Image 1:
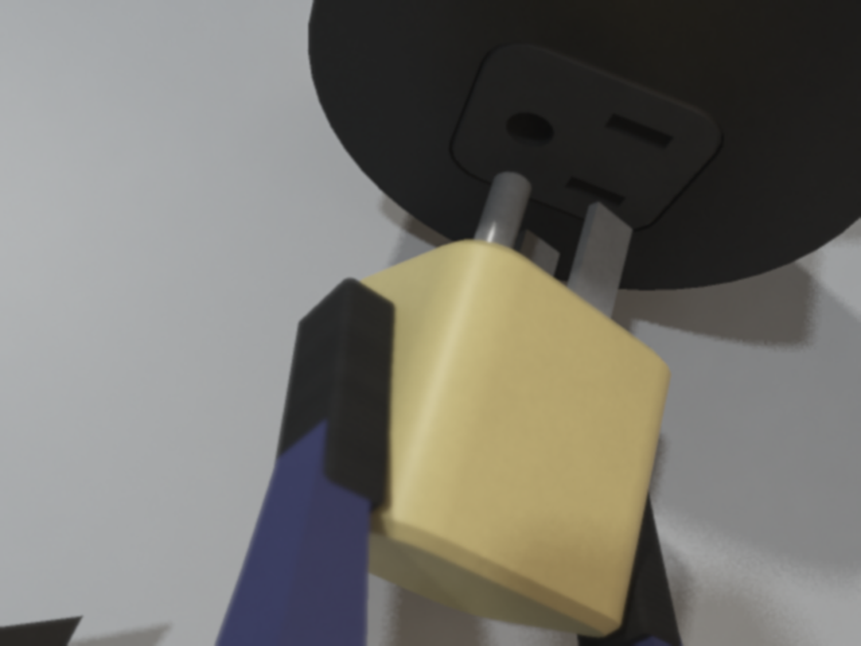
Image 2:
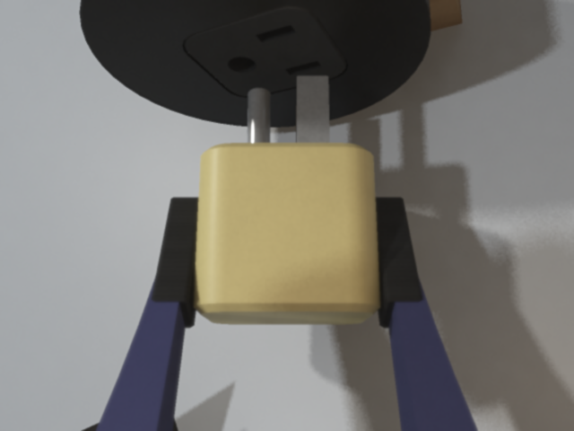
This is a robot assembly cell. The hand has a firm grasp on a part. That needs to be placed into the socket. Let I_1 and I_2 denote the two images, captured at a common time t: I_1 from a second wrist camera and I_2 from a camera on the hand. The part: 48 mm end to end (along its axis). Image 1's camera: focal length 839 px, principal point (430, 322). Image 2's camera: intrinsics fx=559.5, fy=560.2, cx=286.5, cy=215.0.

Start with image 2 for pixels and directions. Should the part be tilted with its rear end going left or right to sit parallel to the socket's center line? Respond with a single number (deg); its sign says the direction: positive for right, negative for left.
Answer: -1
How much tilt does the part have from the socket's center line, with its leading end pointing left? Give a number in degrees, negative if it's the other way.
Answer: 1
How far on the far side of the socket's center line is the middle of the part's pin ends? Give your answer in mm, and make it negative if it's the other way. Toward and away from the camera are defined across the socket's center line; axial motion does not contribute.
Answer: 8
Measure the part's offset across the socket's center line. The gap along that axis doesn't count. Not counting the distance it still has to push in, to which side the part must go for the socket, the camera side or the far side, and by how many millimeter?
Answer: To the camera side, 8 mm.
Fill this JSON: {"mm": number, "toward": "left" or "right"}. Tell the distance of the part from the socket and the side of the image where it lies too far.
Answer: {"mm": 4, "toward": "right"}
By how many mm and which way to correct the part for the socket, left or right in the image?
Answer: 4 mm left
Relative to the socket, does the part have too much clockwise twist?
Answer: Yes.
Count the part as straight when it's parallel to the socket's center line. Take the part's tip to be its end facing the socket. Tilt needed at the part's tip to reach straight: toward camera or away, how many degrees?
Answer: Away, 2°
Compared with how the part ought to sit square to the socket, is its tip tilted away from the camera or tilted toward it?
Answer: Toward it
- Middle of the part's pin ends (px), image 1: (546, 207)
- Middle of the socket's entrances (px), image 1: (575, 148)
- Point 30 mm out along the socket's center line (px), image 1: (514, 370)
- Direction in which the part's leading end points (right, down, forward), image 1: [0.30, -0.86, 0.40]
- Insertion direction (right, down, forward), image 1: [0.29, -0.85, 0.44]
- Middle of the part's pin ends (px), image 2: (286, 91)
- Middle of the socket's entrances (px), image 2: (267, 58)
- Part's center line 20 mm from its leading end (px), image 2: (286, 180)
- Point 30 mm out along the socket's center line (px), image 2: (263, 198)
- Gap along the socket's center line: 3 mm
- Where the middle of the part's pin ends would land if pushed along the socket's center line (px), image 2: (287, 79)
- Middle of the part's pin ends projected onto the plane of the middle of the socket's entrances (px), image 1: (552, 188)
